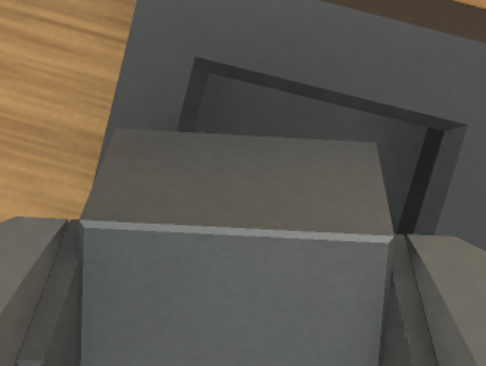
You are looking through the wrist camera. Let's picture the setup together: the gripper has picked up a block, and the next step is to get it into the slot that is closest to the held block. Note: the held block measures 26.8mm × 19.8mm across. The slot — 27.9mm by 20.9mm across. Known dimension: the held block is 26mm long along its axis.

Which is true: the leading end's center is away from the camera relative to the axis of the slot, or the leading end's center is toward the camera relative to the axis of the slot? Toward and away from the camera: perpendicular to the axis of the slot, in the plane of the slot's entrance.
toward

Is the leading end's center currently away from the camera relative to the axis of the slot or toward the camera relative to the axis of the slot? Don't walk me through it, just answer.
toward

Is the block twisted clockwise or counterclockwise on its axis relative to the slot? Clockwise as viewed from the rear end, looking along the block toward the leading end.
counterclockwise

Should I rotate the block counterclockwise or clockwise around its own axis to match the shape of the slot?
clockwise

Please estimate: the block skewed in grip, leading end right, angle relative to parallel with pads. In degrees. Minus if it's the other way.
1
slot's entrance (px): (305, 192)
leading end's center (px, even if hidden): (241, 223)
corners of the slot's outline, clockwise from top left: (208, 77), (446, 136), (396, 300), (164, 246)
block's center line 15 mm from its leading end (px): (236, 283)
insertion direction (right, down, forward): [-0.06, -0.26, 0.96]
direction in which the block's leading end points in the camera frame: [-0.05, -0.27, 0.96]
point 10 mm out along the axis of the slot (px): (306, 224)
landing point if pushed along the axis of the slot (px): (244, 182)
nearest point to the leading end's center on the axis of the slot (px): (307, 233)
